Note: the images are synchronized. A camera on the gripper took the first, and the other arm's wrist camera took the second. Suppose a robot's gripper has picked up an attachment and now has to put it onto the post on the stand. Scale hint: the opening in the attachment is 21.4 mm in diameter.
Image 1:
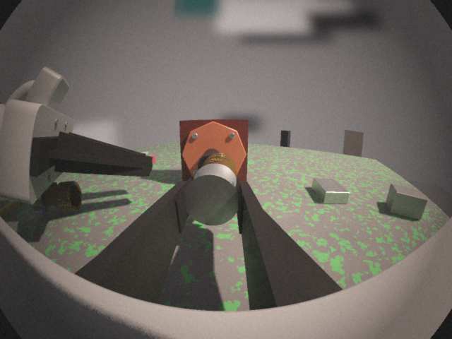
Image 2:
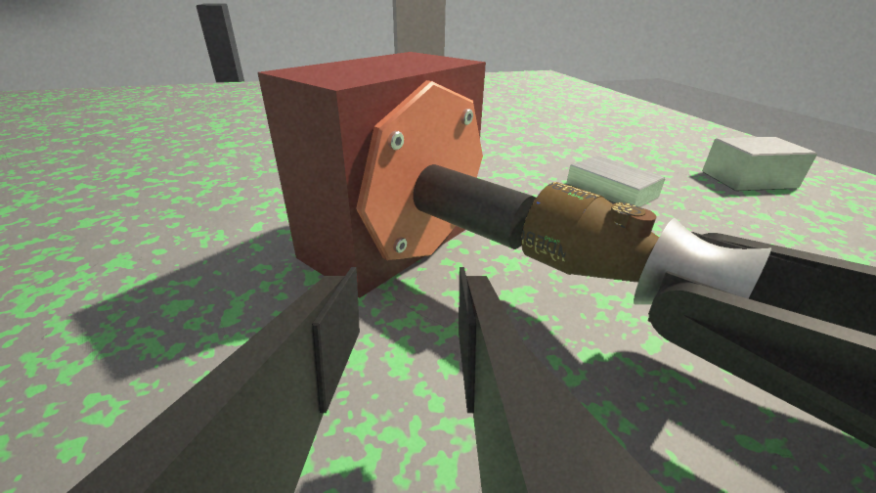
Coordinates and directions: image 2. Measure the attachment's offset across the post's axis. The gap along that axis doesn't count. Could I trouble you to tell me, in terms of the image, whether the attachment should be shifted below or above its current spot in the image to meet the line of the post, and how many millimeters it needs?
Below, 3.3 mm
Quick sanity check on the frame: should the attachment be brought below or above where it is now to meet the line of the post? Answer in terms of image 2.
Below
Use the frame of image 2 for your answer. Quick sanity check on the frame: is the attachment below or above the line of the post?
Above
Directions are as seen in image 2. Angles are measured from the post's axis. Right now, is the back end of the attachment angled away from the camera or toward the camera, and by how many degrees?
Toward the camera, 2.5 degrees
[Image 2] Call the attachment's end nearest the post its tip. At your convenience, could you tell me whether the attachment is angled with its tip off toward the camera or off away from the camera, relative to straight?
Away
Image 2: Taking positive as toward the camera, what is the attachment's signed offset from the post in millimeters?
-9.1 mm
